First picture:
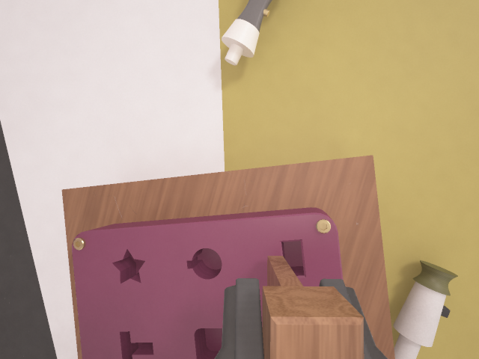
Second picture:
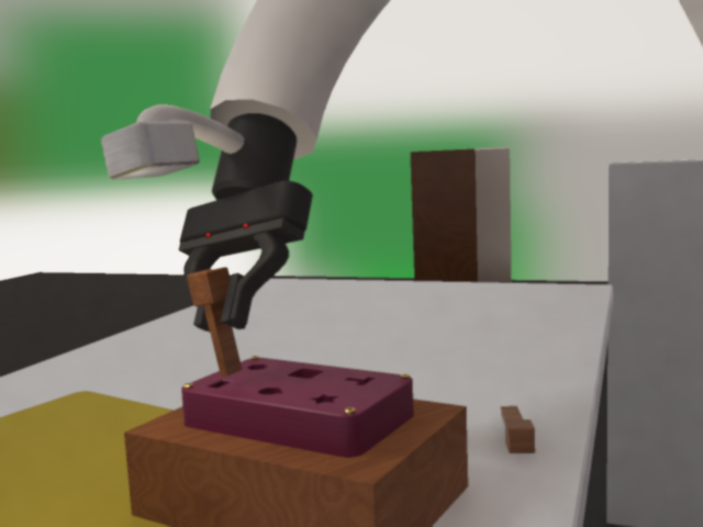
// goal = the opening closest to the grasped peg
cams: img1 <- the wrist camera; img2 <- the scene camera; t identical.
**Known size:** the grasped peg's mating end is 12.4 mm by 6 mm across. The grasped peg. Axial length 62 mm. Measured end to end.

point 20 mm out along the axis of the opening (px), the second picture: (217, 350)
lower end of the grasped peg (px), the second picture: (231, 373)
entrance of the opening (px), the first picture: (292, 259)
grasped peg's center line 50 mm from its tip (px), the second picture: (212, 290)
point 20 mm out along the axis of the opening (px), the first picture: (292, 275)
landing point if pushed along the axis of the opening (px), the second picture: (232, 383)
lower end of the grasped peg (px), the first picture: (275, 271)
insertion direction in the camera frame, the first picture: [0.18, -0.01, 0.98]
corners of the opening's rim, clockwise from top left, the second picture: (206, 386), (222, 379), (232, 380), (217, 387)

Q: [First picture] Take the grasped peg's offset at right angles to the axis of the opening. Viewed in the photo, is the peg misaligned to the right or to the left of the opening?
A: Left

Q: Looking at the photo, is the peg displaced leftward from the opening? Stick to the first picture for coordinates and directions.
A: Yes
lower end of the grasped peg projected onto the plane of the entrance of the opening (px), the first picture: (276, 267)

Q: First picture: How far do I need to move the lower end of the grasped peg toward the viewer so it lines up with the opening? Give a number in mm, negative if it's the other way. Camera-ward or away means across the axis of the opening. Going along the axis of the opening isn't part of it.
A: 4

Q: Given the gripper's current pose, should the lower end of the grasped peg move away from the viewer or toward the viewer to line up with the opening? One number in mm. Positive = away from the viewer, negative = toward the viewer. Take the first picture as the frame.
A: -4
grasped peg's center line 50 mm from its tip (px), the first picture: (303, 334)

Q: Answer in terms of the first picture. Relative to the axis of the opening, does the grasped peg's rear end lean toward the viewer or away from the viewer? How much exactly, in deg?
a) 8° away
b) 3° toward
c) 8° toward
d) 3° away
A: b

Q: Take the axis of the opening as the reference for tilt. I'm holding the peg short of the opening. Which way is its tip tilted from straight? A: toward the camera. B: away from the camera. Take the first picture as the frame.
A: B
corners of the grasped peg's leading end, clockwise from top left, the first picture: (267, 255), (282, 255), (282, 287), (267, 287)
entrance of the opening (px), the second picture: (219, 383)

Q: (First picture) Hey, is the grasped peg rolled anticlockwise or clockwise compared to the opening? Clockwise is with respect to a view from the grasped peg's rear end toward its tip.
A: clockwise

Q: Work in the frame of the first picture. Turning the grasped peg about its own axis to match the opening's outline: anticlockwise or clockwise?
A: anticlockwise
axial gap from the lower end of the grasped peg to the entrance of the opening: 6 mm
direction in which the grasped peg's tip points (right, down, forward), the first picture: [-0.01, 0.03, 1.00]

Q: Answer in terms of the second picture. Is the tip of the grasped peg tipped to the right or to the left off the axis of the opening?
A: right

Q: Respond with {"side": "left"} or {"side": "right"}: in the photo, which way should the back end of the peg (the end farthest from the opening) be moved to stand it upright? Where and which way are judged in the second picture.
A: {"side": "right"}

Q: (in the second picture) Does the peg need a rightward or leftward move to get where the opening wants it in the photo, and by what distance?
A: Leftward, 7 mm

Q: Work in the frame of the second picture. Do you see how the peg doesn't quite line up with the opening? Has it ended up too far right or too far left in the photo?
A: It's ended up too far right.
